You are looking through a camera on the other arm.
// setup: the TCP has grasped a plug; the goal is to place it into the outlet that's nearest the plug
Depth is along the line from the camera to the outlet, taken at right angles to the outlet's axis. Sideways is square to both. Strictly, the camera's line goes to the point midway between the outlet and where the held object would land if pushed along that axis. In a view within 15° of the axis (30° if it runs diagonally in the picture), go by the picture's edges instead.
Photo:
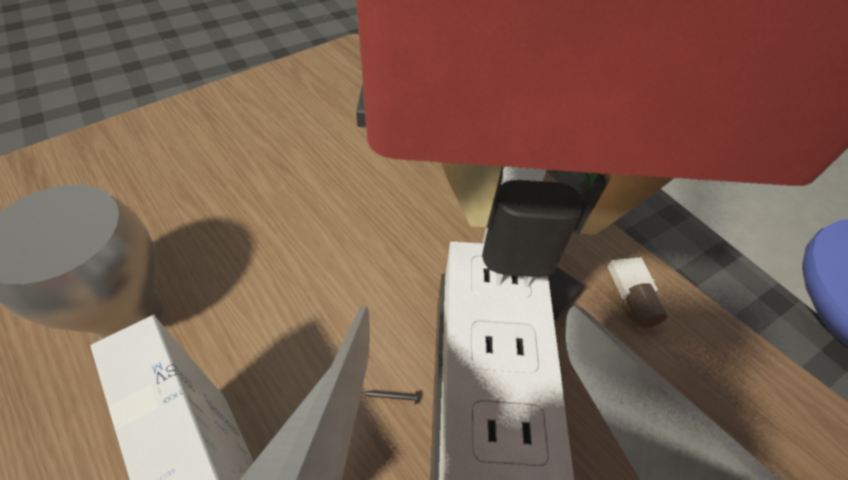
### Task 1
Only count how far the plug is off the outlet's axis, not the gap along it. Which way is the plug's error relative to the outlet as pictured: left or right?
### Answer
Right
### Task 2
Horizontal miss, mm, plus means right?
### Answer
5.2 mm
